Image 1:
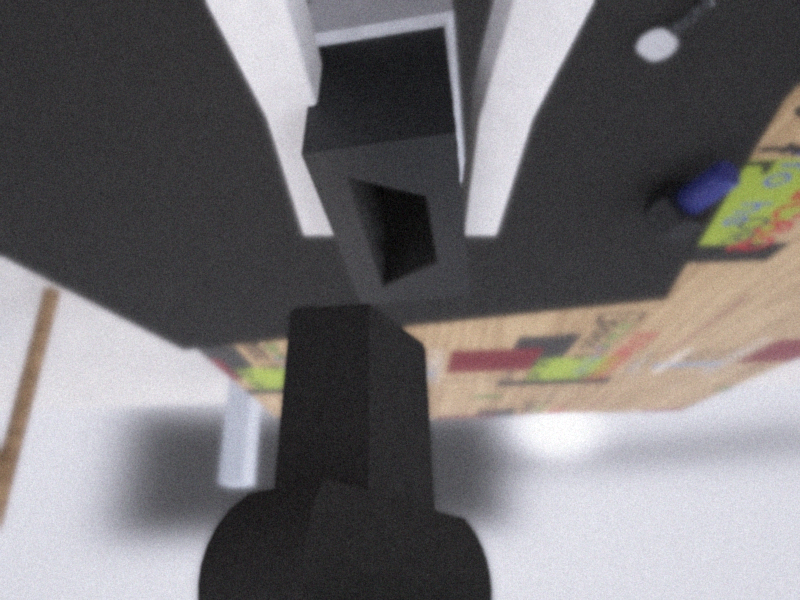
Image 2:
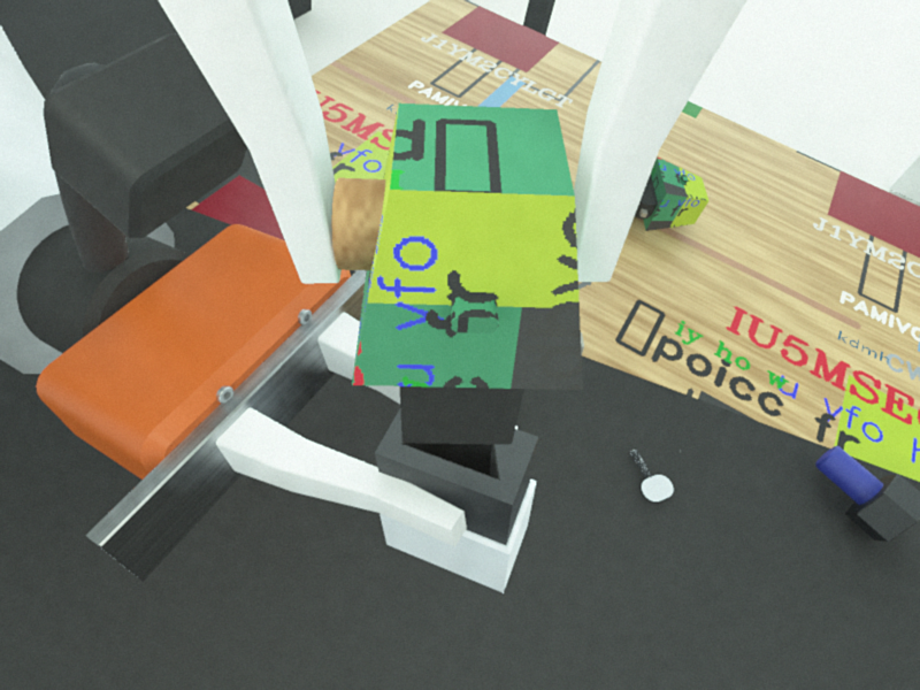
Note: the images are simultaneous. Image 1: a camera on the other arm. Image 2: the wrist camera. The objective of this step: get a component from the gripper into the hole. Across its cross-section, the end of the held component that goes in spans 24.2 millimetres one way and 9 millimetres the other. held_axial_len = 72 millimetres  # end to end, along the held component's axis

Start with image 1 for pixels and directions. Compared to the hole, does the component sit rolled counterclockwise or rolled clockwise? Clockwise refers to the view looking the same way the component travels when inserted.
counterclockwise
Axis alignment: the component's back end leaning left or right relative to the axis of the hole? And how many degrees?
right, 1°
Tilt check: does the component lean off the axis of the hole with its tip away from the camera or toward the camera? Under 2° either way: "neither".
toward
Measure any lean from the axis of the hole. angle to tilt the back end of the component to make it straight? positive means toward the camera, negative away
+3°
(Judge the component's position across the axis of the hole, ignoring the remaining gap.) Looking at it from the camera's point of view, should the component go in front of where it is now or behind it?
front
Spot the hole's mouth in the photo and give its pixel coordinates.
[399, 236]
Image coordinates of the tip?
[372, 332]
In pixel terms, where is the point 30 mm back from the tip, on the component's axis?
[372, 569]
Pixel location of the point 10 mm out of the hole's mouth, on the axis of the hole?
[400, 289]
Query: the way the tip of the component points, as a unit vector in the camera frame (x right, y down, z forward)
[-0.03, -0.86, 0.52]
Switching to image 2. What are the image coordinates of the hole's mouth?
[457, 444]
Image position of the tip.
[457, 427]
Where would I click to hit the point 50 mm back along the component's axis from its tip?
[470, 264]
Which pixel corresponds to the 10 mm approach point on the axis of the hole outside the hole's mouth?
[457, 423]
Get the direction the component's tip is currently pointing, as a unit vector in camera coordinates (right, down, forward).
[-0.05, 0.63, 0.77]
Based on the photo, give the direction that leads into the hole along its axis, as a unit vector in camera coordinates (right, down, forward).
[0.00, 0.64, 0.77]
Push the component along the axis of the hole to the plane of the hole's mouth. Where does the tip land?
[457, 461]
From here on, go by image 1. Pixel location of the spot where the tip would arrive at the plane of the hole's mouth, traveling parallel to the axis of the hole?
[373, 246]
